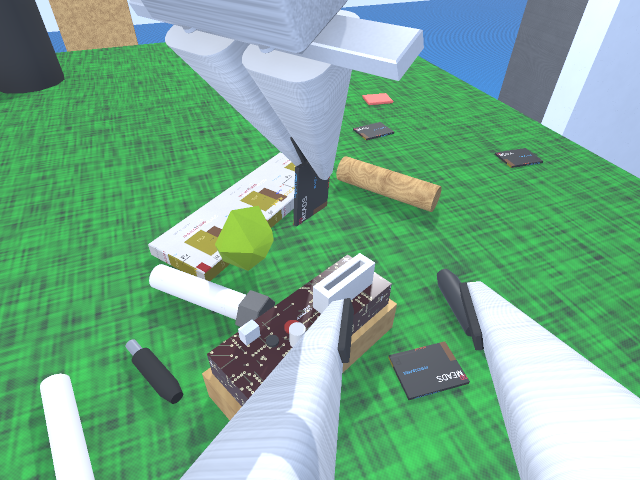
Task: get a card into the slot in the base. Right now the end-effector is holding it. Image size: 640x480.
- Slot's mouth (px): (345, 274)
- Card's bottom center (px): (310, 215)
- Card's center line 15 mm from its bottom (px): (312, 189)
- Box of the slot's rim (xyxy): [323, 259, 365, 290]
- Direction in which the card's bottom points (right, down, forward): [-0.06, 0.76, 0.64]
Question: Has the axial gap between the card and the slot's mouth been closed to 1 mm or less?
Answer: No
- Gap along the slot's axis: 8 mm
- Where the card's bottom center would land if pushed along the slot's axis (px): (310, 228)
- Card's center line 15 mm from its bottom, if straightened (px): (310, 190)
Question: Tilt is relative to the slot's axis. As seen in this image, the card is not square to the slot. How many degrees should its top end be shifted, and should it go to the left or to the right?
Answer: 3 degrees, to the left
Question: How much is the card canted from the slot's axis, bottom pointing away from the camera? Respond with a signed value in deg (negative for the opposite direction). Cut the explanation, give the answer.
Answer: -1
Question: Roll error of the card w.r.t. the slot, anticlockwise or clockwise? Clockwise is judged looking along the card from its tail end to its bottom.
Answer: Anticlockwise
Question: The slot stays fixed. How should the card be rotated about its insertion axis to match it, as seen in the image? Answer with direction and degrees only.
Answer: clockwise 6 degrees
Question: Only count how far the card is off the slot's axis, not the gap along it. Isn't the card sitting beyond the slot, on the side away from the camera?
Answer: Yes
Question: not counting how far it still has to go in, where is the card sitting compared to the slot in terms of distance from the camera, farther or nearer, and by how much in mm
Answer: farther, 32 mm
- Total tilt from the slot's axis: 3°
